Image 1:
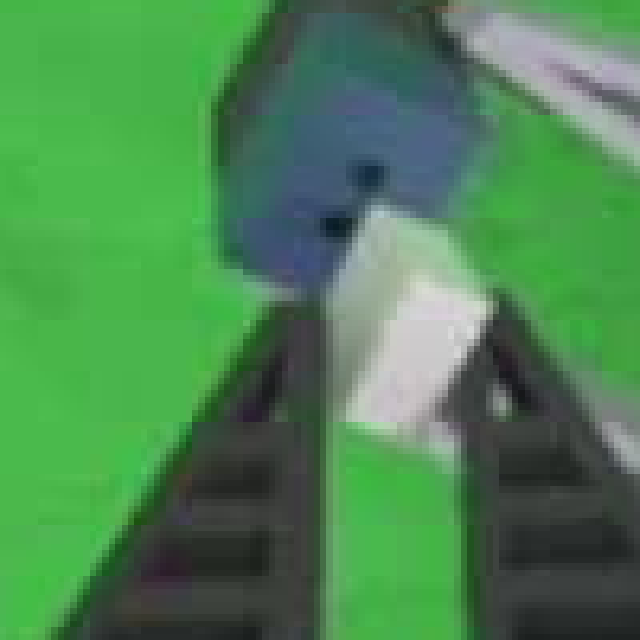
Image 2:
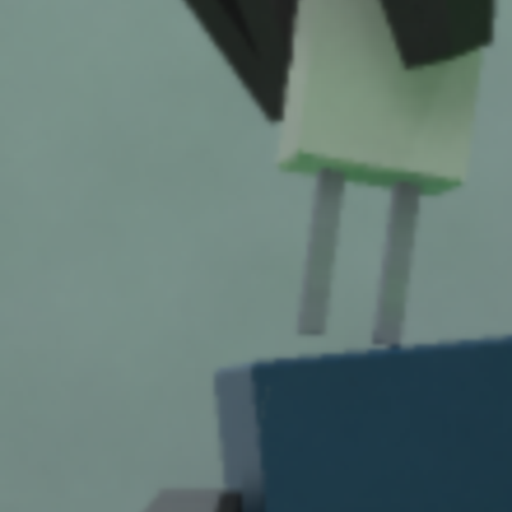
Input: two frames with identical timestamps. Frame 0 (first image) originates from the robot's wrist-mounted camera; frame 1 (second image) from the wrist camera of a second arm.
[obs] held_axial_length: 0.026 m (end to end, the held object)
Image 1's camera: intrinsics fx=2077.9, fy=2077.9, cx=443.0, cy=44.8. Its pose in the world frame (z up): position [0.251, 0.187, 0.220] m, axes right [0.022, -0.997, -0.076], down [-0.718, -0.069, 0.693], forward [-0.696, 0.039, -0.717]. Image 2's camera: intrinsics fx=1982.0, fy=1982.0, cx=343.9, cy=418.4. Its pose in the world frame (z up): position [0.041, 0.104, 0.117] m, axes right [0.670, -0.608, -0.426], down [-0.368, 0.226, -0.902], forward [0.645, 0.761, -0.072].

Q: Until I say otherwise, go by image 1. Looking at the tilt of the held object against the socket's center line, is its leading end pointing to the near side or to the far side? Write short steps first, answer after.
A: If it were straight, the held object would be seen about 33° from end-on
It's seen about 22° from end-on
Its rear end leans 33 - 22 = 11° to the near side, so its leading end points to the far side
Answer: Far side
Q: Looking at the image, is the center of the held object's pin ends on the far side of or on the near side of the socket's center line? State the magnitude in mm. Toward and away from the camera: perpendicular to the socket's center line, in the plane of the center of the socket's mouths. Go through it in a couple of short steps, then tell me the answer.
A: Image 1: leading end at [352, 235], socket at [351, 203]
Image 2: leading end at [348, 338], socket at [377, 351]
Let g be the gap along the axis, d the offset away from image 1's camera, and s the offset to the right in image 1
s ≈ -0.3 mm
In image 1 it looks 2.5 mm out along the axis: 0.53 g + 0.85 d = 2.5
In image 2 it looks 1.0 mm out along the axis: 1.0 g + 0.01 d + 0.01 s = 1.0
Solving: g = 1.0 mm, d = 2.3 mm
Answer: Far side, 2.3 mm
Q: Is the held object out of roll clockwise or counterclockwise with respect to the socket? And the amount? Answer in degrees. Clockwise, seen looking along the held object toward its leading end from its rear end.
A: Counterclockwise, 1°
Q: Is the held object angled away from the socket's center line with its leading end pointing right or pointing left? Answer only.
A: Left
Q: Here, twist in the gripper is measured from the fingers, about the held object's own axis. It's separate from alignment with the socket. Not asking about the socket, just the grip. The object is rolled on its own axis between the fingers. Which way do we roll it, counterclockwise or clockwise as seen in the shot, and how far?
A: Counterclockwise, 28°
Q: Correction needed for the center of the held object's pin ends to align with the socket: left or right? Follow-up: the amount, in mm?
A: Right, 0.3 mm
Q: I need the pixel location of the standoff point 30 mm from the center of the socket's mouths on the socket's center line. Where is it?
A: [383, 440]
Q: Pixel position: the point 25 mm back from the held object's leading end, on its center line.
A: [414, 357]
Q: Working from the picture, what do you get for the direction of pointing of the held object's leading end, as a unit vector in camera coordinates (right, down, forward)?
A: [-0.21, -0.25, 0.95]
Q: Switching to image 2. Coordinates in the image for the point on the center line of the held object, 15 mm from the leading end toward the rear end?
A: [378, 110]
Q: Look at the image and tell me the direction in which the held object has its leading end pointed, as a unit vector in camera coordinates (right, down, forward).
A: [-0.13, 0.99, -0.05]
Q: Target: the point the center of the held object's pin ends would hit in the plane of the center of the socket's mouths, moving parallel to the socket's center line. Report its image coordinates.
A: [350, 353]
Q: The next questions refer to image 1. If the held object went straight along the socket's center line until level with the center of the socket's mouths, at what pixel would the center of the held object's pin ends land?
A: [351, 228]
